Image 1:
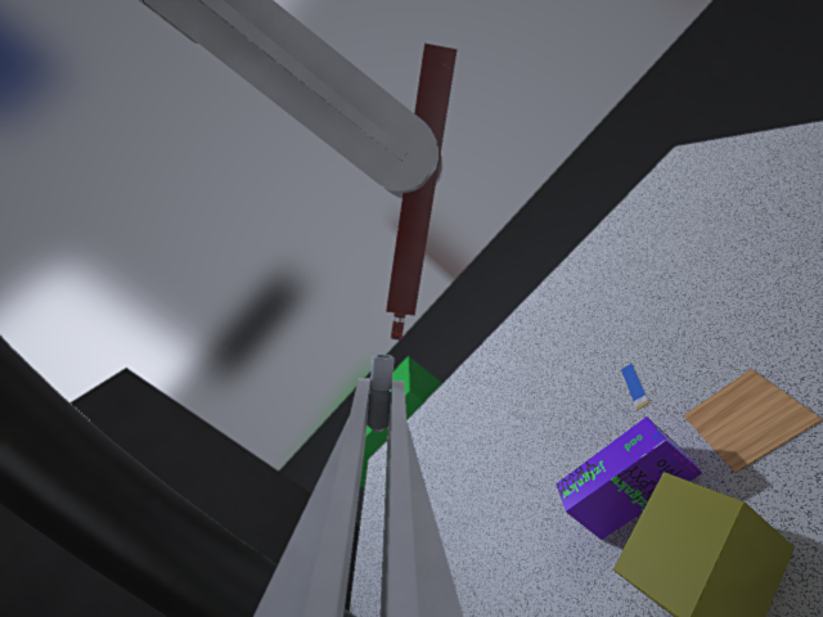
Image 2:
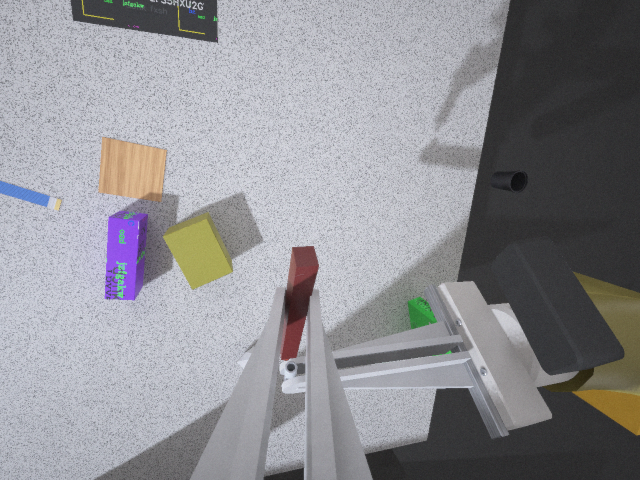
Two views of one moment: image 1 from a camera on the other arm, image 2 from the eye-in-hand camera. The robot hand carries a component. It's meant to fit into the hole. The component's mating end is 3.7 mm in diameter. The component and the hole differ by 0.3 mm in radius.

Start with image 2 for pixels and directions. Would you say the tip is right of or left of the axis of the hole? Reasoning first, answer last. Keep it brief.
Tip at (286, 357), hole at (291, 367)
Gap along the axis ≈ 5.6 mm
Pushed straight in, it lands at (286, 361)
Its miss has a component of 5.3 px left
Scale that way ≈ 1.87 px/mm
Offset = 5.3 / 1.87 = 2.8 mm
=> Left

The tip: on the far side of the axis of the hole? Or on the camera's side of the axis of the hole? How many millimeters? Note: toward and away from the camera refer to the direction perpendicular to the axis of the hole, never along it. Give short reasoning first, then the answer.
Image 2: tip at (286, 357), hole at (291, 367)
Image 1: tip at (396, 338), hole at (383, 356)
Let g be the gap along the axis, d the offset away from image 2's camera, and s the offset to the right in image 2
s ≈ -2.9 mm
In image 2 it looks 4.5 mm out along the axis: 0.3 g + 0.95 d + 0.02 s = 4.5
In image 1 it looks 6.0 mm out along the axis: 0.97 g - 0.05 d - 0.24 s = 6.0
Solving: g = 5.6 mm, d = 3.0 mm
=> Far side, 3.0 mm

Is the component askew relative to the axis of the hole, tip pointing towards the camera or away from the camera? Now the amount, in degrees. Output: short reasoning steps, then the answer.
Tip at (286, 357)
50 mm back along its center line: (295, 307)
If it were straight, that would be at (287, 314)
The difference has a component of 8.2 px away from the camera
At about 2.24 px/mm, that's 8.2 / 2.24 = 3.7 mm
Its rear end leans asin(3.7 / 50) = 4° that way, so its tip points towards the camera
=> Towards, 4°
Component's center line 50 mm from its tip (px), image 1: (420, 174)
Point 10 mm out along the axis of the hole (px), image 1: (385, 324)
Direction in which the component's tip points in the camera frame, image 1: [-0.15, 0.97, 0.20]
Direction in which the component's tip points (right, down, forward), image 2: [-0.16, 0.68, 0.71]
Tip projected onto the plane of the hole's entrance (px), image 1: (394, 355)

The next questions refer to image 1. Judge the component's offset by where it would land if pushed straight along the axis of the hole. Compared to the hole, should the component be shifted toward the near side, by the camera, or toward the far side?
Toward the near side, 2.3 mm.

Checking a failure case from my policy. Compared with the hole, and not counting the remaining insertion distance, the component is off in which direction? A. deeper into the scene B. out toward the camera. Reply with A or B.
A
